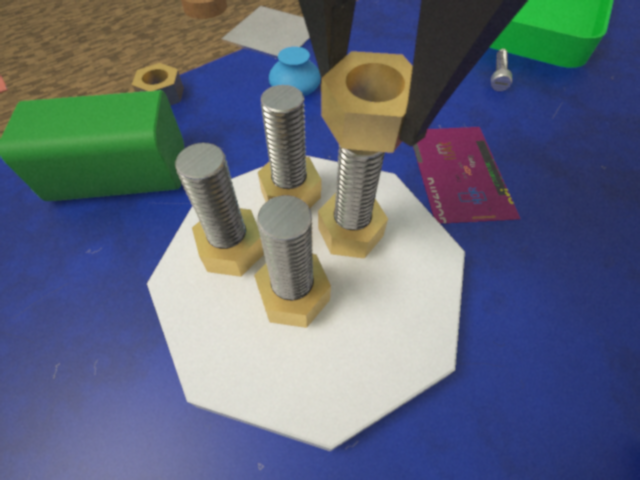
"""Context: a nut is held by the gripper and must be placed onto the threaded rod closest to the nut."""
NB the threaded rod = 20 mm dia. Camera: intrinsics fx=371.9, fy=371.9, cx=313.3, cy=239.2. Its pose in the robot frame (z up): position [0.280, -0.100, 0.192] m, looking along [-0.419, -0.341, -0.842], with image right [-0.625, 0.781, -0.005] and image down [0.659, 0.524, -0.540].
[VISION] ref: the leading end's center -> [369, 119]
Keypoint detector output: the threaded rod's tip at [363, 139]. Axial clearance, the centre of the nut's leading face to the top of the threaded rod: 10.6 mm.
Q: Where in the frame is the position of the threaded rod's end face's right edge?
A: [385, 142]
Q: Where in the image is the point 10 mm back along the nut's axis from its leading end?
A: [372, 98]
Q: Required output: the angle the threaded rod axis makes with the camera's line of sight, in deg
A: 48
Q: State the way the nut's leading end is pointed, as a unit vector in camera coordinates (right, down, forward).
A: [0.01, 0.49, 0.87]
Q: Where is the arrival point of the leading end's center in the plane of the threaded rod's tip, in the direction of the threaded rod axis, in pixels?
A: [366, 141]
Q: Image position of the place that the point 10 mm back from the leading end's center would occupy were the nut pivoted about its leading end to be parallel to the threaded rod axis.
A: [372, 97]
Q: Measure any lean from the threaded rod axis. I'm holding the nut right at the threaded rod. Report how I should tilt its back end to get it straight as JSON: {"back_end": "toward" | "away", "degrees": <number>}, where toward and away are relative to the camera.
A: {"back_end": "away", "degrees": 3}
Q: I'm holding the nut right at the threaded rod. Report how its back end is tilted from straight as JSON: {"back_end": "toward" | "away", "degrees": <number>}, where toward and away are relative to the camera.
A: {"back_end": "toward", "degrees": 3}
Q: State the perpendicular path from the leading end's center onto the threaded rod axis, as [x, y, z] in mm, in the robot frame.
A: [0.0, -1.4, 0.0]
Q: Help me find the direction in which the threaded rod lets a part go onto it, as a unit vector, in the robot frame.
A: [0.00, 0.00, -1.00]
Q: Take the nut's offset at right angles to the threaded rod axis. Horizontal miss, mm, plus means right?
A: 1.2 mm
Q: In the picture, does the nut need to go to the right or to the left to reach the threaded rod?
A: It needs to go to the left.
